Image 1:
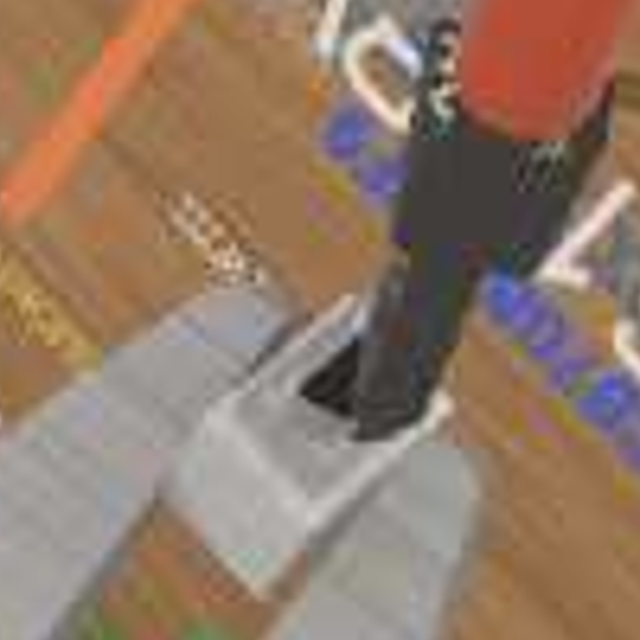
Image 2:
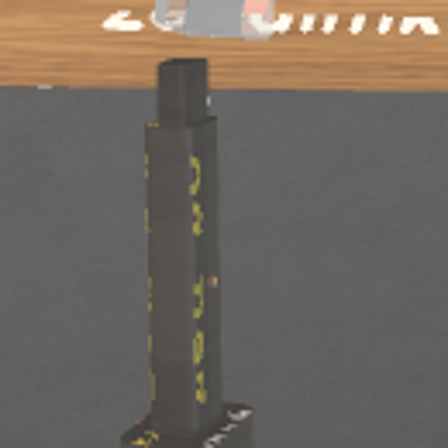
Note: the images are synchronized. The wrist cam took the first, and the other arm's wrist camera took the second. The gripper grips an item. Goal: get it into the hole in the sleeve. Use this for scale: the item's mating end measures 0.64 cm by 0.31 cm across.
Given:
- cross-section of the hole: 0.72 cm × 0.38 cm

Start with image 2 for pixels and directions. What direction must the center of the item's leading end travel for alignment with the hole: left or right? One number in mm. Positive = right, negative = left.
+2.4

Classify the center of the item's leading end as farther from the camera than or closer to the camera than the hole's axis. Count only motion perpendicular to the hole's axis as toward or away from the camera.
Closer

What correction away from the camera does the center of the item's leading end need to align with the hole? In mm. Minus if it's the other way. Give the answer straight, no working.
+1.8

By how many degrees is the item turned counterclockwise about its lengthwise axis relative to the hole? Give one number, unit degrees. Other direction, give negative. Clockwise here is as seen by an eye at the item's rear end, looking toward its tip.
+36

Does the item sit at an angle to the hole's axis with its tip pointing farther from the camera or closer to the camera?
Closer

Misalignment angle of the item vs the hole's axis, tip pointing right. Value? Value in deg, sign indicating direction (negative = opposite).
-6

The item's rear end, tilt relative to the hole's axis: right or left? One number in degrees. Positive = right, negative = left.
+6
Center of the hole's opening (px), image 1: [353, 378]
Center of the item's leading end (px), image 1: [381, 405]
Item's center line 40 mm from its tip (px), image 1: [504, 99]
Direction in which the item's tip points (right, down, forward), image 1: [-0.05, 0.41, 0.91]
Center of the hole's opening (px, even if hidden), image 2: [210, 32]
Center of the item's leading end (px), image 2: [180, 61]
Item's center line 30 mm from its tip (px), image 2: [186, 383]
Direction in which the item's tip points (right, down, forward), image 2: [-0.04, -0.99, -0.14]
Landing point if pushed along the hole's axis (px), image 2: [182, 31]
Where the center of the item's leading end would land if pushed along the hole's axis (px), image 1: [371, 418]

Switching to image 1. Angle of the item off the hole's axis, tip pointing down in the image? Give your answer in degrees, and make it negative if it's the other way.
+5

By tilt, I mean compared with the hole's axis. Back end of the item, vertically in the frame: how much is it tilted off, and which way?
5°, up
